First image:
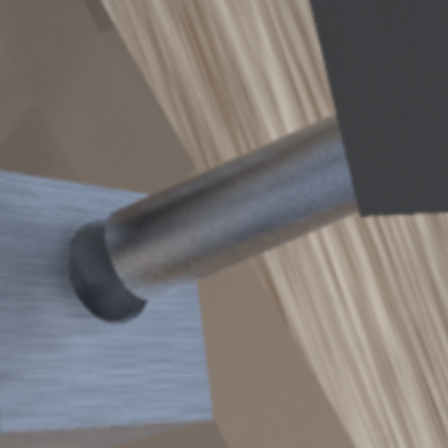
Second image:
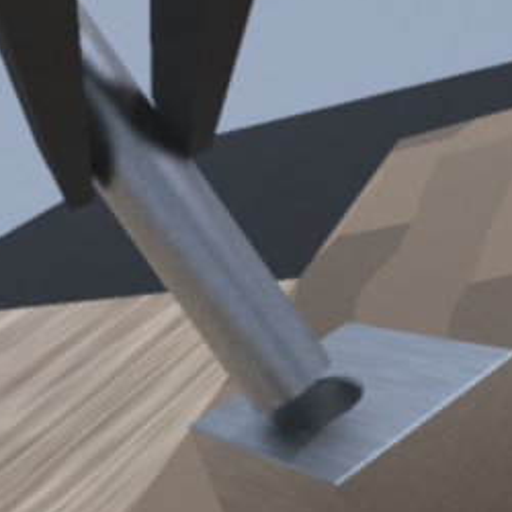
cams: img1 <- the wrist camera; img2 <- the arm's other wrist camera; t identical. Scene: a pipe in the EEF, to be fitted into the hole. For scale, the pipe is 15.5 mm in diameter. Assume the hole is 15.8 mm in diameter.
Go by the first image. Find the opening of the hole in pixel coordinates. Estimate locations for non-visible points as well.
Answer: (111, 271)
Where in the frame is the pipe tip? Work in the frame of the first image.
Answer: (135, 254)
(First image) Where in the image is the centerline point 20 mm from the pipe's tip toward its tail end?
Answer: (243, 207)
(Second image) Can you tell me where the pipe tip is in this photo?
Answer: (292, 384)
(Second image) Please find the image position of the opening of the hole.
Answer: (314, 402)
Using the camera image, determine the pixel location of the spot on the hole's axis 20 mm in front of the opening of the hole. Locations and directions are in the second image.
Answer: (271, 293)
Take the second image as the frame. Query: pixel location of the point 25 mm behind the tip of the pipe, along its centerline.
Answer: (204, 260)
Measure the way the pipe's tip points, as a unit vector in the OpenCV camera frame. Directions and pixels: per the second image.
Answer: [0.58, 0.82, -0.02]
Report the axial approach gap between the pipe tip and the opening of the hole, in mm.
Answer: 4.0
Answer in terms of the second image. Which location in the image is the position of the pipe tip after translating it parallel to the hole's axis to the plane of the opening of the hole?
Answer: (300, 406)
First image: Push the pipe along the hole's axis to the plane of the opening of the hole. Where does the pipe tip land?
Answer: (118, 261)
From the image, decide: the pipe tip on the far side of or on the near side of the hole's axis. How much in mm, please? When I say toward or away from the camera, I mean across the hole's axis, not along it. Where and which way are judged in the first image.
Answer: 2.2 mm to the far side
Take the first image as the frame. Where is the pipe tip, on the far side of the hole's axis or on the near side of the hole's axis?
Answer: far side
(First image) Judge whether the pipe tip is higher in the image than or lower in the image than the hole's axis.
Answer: higher
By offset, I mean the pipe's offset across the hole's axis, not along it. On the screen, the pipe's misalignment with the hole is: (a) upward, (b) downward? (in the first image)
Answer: (a) upward
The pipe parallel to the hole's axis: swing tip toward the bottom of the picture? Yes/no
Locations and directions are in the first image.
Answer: no
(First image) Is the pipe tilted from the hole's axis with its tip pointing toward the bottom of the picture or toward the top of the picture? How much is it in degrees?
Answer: 3 degrees down
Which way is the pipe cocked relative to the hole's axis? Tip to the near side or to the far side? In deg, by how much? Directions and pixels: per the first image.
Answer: 16 degrees to the near side
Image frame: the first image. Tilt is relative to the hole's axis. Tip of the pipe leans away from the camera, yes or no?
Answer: No
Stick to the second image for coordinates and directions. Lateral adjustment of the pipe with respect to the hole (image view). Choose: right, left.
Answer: Right
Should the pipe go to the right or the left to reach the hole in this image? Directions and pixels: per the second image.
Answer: The right
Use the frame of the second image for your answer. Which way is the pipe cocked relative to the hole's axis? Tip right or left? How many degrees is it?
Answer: 14 degrees right
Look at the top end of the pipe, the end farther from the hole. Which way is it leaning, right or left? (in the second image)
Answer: Left
